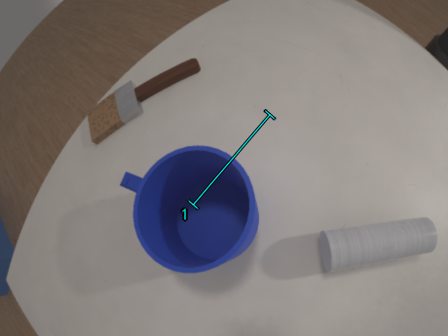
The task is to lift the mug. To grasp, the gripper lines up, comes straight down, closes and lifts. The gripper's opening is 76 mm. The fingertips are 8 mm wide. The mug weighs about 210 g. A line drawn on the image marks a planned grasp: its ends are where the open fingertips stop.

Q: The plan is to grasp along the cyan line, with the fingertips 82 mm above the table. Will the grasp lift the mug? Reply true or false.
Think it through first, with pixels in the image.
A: Open fingertips: [193, 204] and [269, 114]
Way in: clear.
Between the pads: nothing. They close 3 mm short of it.
Answer: false
